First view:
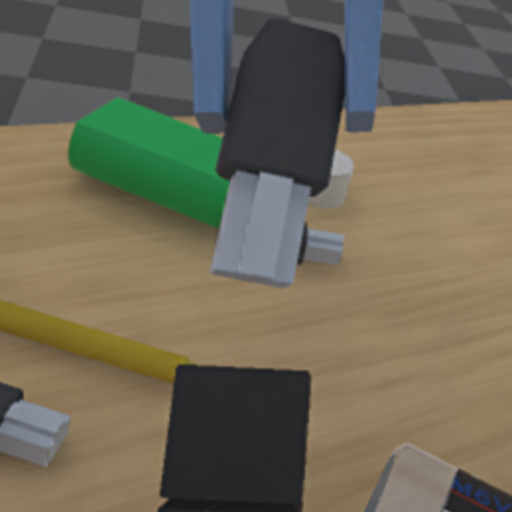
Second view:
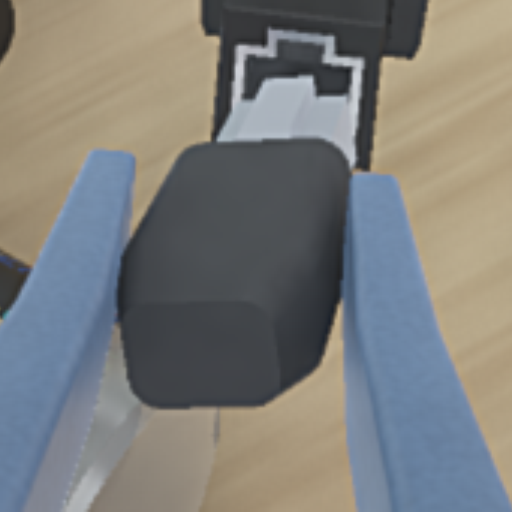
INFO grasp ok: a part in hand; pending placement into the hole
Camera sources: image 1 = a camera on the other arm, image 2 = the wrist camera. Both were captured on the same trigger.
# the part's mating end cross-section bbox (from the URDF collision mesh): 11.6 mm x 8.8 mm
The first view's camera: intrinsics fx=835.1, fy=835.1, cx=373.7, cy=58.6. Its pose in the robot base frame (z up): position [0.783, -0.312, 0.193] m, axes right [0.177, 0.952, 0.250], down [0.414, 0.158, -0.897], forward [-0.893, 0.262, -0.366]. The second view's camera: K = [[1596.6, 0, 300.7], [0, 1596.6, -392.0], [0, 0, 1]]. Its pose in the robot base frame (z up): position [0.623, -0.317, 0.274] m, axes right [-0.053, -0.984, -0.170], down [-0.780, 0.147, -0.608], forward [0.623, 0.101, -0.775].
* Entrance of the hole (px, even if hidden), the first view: [248, 369]
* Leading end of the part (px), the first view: [250, 279]
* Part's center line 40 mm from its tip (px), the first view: [300, 36]
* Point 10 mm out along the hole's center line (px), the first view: [255, 298]
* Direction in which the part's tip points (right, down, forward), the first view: [-0.15, 0.91, -0.39]
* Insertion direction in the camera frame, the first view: [-0.05, 0.92, -0.39]
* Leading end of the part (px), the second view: [296, 128]
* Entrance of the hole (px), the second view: [296, 89]
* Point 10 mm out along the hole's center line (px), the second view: [288, 131]
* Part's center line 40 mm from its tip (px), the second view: [200, 353]
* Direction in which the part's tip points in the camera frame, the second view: [0.19, -0.12, 0.98]
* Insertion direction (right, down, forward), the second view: [0.08, -0.14, 0.99]
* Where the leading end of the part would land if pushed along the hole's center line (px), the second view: [306, 76]
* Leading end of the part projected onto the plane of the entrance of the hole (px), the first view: [241, 369]
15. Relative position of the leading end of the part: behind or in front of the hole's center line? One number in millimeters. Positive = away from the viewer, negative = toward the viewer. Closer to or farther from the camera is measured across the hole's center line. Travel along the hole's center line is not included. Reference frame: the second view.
-1.8
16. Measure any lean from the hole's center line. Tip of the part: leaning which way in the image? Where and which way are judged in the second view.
Right
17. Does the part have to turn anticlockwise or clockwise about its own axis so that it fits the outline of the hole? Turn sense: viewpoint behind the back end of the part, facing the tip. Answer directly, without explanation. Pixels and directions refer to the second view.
Clockwise
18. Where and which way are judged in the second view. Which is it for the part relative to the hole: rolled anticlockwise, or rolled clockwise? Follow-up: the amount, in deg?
Anticlockwise, 13°
